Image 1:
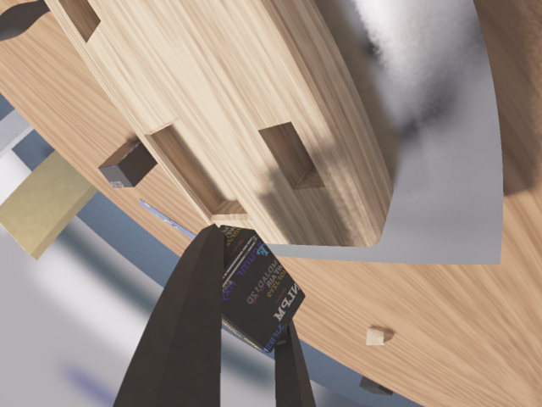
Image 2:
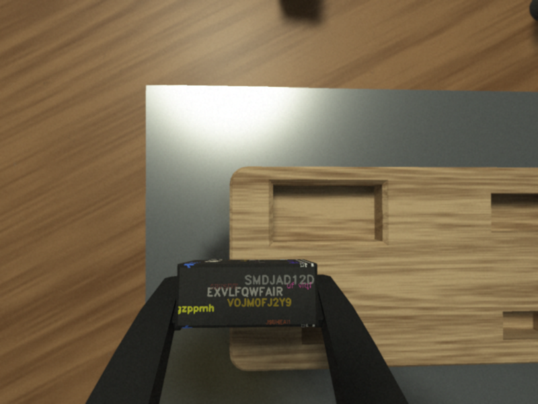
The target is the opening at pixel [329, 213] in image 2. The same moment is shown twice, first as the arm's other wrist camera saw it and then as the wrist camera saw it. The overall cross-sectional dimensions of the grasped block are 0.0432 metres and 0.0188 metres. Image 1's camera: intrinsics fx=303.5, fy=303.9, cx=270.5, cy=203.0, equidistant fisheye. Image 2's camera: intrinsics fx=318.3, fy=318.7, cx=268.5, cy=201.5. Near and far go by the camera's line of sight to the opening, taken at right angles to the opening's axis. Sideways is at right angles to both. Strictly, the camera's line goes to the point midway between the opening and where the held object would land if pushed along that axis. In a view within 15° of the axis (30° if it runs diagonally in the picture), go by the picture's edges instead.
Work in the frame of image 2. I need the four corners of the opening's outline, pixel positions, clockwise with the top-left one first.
[273, 183], [384, 184], [384, 241], [273, 242]
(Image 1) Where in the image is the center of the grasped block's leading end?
[266, 261]
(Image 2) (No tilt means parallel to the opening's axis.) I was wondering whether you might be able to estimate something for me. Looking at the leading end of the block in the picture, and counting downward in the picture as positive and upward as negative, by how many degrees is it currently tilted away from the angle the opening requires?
+7°
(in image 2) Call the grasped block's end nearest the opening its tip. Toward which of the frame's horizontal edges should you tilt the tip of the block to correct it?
Toward the top edge
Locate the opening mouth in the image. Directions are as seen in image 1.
[195, 176]
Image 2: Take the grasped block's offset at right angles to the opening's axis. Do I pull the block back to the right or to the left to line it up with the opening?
right
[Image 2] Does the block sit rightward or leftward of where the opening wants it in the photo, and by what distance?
Leftward, 35.5 mm
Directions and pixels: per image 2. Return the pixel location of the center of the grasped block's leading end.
[250, 283]
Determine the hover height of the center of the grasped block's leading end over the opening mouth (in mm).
15.2 mm
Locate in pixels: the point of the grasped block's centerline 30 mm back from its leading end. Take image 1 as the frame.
[224, 322]
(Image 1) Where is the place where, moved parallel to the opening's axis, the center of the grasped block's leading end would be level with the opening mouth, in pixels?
[282, 232]
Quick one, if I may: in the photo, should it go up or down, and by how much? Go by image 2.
Up, 27.5 mm
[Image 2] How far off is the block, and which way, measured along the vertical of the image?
27.5 mm toward the bottom
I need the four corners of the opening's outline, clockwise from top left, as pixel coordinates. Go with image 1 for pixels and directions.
[147, 137], [178, 122], [246, 216], [210, 217]
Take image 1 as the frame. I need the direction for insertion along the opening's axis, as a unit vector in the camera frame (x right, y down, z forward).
[0.44, -0.69, 0.57]
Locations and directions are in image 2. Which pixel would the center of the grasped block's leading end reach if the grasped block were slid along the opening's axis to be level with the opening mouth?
[250, 275]
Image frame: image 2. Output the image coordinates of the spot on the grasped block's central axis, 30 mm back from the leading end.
[247, 295]
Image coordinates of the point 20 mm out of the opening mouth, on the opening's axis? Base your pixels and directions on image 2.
[341, 214]
